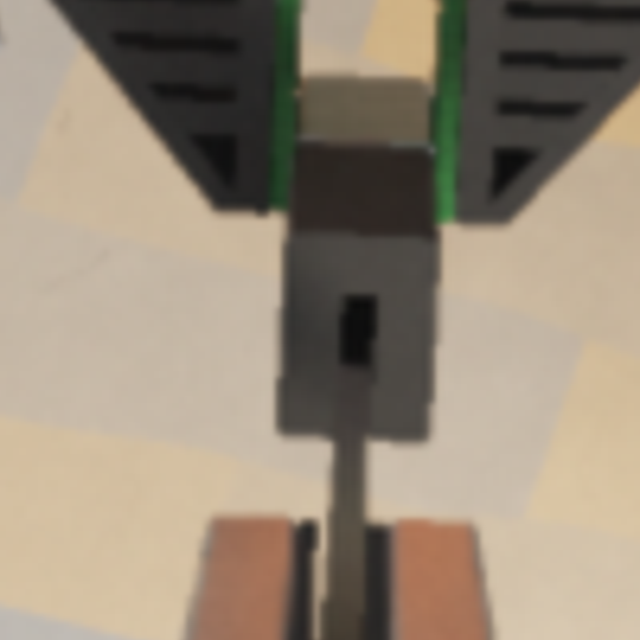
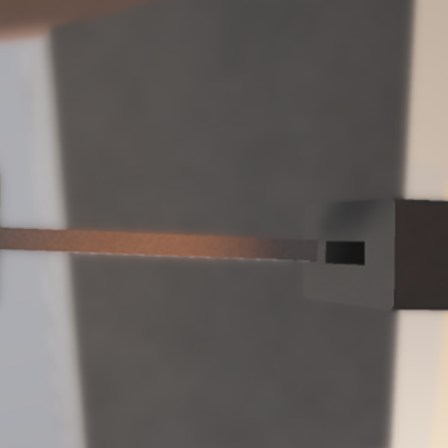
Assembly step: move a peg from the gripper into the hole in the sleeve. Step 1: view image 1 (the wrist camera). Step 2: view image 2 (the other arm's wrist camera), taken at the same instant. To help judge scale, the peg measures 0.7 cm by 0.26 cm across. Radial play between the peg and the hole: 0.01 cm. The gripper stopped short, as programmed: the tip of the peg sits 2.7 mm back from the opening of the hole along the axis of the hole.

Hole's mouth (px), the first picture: (357, 339)
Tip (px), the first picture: (354, 410)
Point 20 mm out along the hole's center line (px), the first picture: (355, 443)
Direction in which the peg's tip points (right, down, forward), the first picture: [0.01, -0.14, 0.99]
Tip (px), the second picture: (300, 251)
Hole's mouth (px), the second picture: (344, 252)
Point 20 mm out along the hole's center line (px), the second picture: (185, 248)
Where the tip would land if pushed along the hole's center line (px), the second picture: (320, 251)
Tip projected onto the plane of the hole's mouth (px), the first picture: (354, 396)

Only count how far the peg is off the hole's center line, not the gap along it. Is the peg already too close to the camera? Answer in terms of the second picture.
No

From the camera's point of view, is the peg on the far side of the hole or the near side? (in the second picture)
The far side

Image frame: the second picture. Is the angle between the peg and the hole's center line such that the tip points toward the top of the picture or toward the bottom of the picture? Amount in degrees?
Down, 1°

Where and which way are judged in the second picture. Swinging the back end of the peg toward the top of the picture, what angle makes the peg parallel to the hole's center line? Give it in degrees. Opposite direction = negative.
-1

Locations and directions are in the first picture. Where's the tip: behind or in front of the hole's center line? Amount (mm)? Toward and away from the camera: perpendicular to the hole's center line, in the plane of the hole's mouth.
Behind, 4.7 mm

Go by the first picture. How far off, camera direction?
4.7 mm too far from the camera.
